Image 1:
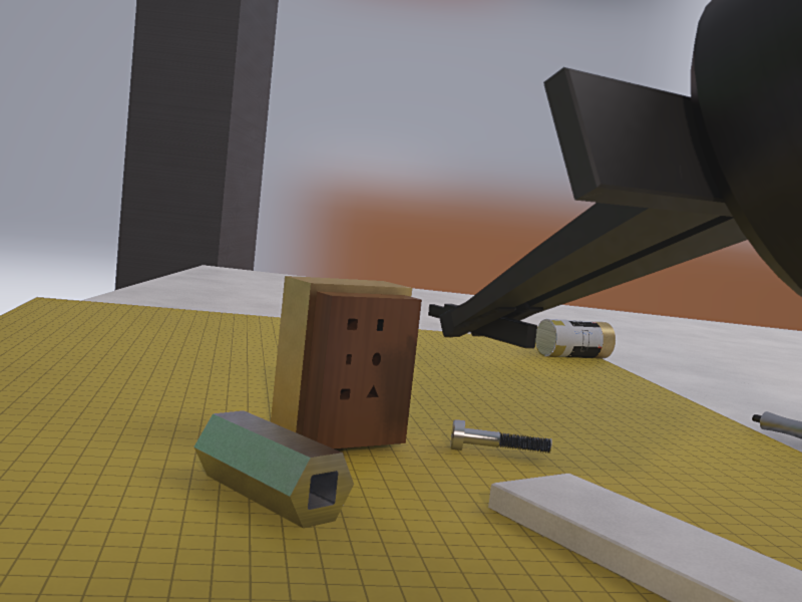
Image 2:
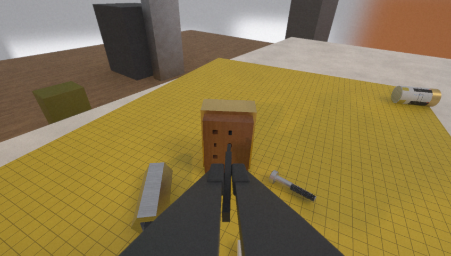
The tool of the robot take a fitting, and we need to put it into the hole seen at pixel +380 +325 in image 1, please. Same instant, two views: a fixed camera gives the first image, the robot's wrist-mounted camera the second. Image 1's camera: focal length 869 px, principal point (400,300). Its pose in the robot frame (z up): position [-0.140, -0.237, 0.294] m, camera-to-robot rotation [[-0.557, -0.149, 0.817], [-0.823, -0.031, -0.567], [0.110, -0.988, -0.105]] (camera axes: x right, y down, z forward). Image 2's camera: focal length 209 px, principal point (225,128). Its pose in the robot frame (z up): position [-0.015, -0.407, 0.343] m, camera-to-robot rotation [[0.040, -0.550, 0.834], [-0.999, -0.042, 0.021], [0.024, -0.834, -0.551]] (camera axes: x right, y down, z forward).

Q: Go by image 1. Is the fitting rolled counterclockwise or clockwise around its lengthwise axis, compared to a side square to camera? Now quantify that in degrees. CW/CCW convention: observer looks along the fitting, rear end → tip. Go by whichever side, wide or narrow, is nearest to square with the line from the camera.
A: 12° counterclockwise
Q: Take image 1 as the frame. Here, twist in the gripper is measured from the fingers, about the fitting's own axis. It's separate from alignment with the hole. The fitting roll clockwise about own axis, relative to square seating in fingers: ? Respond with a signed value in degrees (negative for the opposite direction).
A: 0
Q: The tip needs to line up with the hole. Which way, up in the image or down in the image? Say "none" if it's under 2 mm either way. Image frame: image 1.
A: down
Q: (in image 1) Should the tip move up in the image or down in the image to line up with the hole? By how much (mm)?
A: 9.9 mm down
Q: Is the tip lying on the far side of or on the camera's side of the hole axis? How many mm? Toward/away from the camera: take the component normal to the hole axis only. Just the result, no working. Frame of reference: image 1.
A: 2.6 mm to the camera's side
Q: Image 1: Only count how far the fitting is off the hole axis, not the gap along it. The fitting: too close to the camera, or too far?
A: Too close
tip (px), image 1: (431,309)
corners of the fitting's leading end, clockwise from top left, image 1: (428,303), (434,303), (433,315), (427,315)
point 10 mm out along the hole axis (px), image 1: (395,330)
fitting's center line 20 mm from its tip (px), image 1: (468,320)
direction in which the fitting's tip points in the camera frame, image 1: [-0.56, -0.15, 0.82]
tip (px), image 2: (229,146)
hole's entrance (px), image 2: (230,132)
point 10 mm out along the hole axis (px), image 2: (229,140)
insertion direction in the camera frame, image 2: [0.04, -0.55, 0.83]
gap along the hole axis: 29.5 mm
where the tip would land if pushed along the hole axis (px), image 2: (230,121)
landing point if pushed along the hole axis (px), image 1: (382,296)
